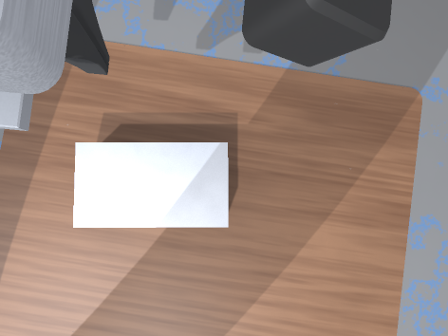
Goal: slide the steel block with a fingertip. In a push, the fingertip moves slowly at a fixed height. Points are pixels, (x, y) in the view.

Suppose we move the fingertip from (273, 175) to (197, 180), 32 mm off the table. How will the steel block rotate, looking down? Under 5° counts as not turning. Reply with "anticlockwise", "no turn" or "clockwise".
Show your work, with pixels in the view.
In the view, it goes mostly left.
The center of mass is at (155, 184).
The push's line passes through the center of mass.
Pushing left, through the center of mass, slides it with almost no turn.
Answer: no turn
